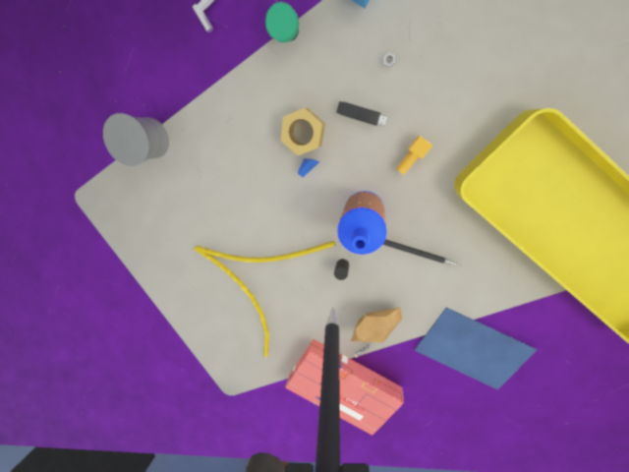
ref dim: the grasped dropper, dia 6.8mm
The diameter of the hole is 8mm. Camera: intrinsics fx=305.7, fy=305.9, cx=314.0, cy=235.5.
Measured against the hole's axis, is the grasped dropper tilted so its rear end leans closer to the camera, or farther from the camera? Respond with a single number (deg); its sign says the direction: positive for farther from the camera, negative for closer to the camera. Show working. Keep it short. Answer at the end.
Tip at [332, 308]
50 mm back along its center line: [330, 373]
If it were straight, that would be at [316, 381]
The difference has a component of 10.7 px closer to the camera
At about 1.96 px/mm, that's 10.7 / 1.96 = 5.5 mm
Its rear end leans asin(5.5 / 50) = 6° that way, so its tip points farther from the camera
Final answer: -6
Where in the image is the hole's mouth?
[360, 244]
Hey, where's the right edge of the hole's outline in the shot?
[365, 245]
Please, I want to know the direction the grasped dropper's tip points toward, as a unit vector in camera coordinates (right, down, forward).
[0.07, -0.27, 0.96]
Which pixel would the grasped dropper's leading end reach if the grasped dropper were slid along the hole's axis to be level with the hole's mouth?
[346, 245]
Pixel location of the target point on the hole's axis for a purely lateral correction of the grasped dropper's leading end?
[352, 307]
